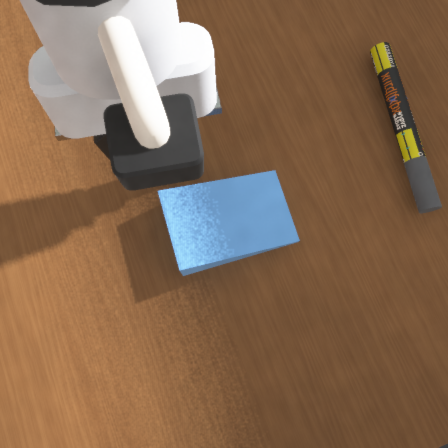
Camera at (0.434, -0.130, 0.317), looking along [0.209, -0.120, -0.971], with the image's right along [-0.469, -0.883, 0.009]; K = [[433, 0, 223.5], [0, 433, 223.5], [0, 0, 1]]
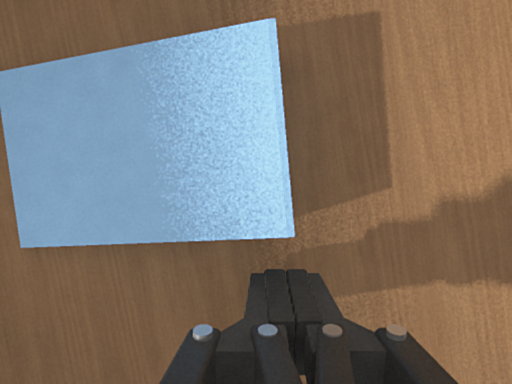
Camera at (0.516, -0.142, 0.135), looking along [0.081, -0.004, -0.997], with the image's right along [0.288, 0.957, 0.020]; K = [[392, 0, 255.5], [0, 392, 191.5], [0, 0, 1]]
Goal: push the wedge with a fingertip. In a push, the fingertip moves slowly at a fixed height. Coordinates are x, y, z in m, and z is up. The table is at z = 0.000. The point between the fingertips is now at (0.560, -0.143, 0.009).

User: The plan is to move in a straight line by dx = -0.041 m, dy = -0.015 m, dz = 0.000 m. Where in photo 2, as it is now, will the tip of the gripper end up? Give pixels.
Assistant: (203, 187)

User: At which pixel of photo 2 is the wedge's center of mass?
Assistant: (176, 144)

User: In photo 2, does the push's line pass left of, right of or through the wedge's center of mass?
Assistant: Through it

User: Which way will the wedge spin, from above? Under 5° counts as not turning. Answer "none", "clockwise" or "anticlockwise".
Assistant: none

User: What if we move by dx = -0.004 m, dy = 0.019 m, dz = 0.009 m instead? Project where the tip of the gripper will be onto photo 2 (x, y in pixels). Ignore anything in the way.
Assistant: (343, 270)

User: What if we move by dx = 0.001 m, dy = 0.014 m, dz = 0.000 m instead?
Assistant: (327, 283)
